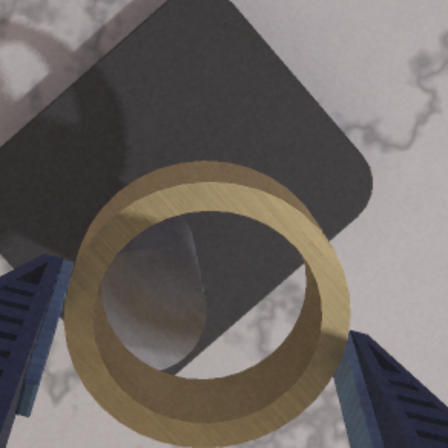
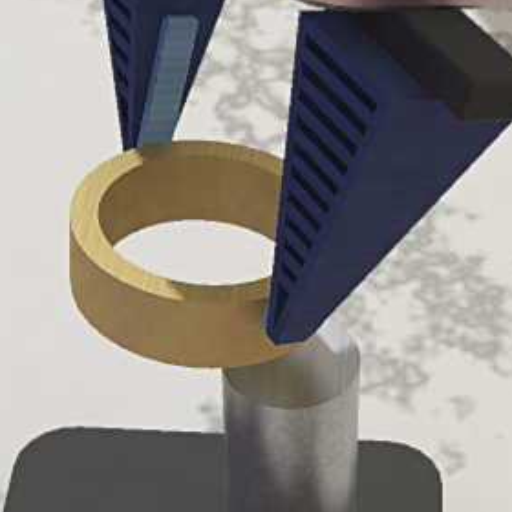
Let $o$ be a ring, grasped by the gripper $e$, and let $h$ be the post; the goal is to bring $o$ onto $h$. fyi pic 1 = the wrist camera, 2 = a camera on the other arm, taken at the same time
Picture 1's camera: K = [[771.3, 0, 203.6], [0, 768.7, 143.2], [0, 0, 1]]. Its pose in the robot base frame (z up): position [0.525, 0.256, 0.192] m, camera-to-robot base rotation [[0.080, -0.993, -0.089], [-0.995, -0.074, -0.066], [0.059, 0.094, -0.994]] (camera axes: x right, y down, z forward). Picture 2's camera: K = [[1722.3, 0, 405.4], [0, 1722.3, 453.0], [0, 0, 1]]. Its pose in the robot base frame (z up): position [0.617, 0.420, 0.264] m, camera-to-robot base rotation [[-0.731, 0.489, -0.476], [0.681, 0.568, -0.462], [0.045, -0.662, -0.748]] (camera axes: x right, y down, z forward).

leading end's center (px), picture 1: (204, 285)
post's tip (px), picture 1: (143, 311)
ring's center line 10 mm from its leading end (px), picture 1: (207, 309)
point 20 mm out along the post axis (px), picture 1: (140, 348)
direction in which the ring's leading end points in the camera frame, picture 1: [-0.05, -0.21, 0.98]
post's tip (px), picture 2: (290, 358)
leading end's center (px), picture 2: (203, 283)
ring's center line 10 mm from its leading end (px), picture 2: (205, 236)
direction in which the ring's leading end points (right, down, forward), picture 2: [-0.13, 0.72, 0.69]
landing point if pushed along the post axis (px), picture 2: (207, 355)
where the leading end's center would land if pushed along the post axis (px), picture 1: (198, 260)
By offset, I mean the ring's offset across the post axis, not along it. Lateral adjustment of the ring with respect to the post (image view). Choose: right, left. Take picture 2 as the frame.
Right
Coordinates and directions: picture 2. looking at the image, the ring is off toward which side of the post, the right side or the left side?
the left side
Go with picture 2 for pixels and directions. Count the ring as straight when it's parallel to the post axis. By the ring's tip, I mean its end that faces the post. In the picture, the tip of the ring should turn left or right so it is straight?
right
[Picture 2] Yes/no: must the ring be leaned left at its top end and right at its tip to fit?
yes
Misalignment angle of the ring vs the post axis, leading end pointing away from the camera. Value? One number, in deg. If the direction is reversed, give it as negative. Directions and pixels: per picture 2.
-4
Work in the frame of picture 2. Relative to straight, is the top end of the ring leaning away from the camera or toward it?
It leans 4 degrees away from the camera.
